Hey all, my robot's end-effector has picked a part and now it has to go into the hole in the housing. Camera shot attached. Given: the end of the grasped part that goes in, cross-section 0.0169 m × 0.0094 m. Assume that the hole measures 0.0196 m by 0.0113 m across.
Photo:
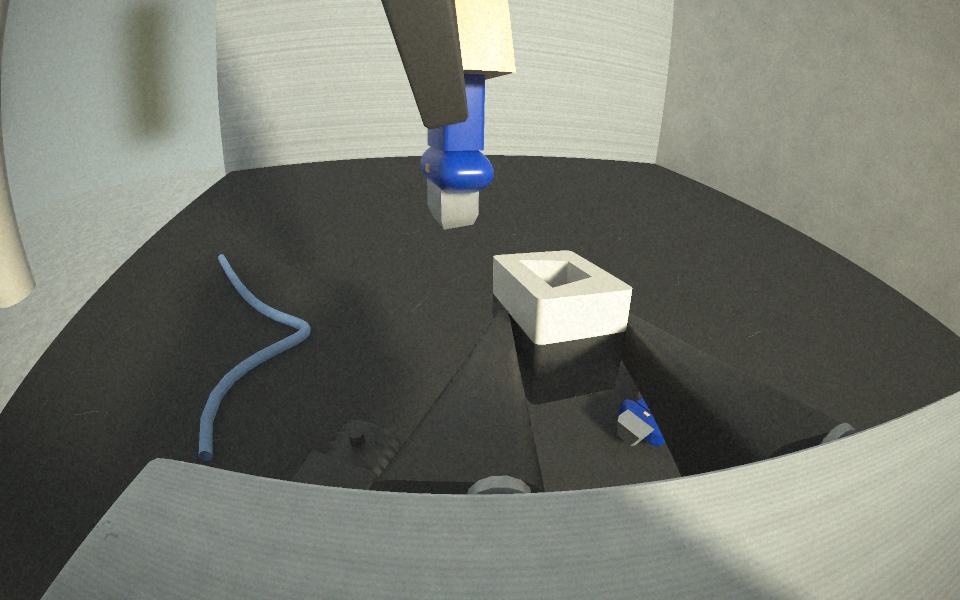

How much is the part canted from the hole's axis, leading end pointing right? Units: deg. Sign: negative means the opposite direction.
-1
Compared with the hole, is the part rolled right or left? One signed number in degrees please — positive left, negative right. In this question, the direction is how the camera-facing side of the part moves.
-2
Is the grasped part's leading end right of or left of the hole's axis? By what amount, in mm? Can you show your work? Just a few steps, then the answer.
Leading end at (453, 221), hole at (557, 270)
Gap along the axis ≈ 8.7 mm
Pushed straight in, it lands at (453, 255)
Its miss has a component of 104.0 px left
Scale that way ≈ 4.3 px/mm
Offset = 104.0 / 4.3 = 24.2 mm
Final answer: Left, 24.2 mm
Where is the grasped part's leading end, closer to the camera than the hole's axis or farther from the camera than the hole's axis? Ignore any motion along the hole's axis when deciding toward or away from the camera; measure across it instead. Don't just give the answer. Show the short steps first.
Leading end at (453, 221), hole at (557, 270)
Gap along the axis ≈ 8.7 mm
Pushed straight in, it lands at (453, 255)
Its miss has a component of 12.6 px farther from the camera
Scale that way ≈ 1.26 px/mm
Offset = 12.6 / 1.26 = 10.0 mm
Final answer: Farther
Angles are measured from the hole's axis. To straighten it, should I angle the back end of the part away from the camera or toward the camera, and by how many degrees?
Away from the camera, 3 degrees
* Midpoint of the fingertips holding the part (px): (449, 125)
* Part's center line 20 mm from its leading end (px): (453, 137)
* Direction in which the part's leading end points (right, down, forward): [-0.02, 0.91, 0.41]
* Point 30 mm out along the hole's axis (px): (563, 132)
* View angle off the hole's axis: 72 degrees
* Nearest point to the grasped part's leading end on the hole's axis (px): (559, 232)
